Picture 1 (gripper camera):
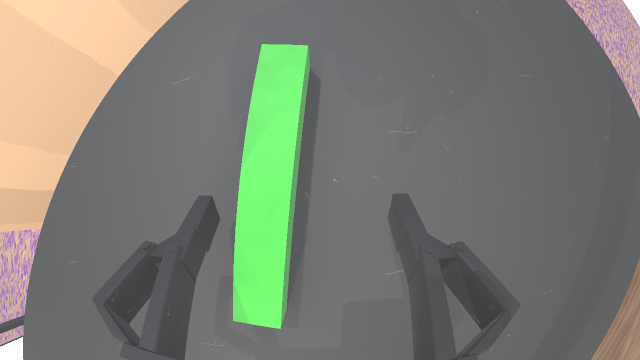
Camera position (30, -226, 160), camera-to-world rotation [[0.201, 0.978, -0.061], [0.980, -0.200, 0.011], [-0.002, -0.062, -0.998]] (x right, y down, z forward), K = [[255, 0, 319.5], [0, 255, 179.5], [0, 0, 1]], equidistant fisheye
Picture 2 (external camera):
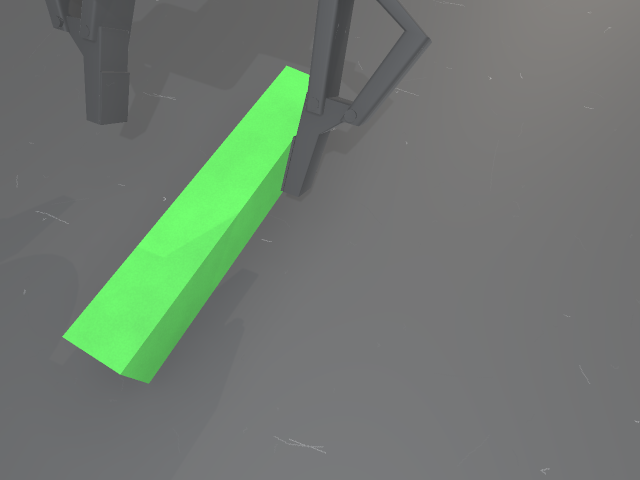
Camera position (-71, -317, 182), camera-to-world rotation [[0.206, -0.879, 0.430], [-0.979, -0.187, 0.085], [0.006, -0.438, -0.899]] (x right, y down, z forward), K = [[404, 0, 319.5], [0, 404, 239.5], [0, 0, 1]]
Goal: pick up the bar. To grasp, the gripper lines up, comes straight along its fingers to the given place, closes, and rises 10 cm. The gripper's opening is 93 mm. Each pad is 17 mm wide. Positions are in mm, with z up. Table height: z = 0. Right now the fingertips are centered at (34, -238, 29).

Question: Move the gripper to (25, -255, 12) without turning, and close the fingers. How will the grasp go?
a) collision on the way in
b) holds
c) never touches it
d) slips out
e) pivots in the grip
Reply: b

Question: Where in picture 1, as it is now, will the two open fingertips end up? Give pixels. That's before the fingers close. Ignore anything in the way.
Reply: (199, 196) and (349, 195)

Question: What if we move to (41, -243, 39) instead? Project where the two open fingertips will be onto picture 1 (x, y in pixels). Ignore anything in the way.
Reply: (201, 223) and (387, 223)

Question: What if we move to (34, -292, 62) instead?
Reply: (105, 226) and (277, 238)

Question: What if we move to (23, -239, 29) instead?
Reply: (209, 187) and (382, 185)

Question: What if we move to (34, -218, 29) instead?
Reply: (250, 201) and (423, 198)

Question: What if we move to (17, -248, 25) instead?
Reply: (197, 181) and (363, 179)
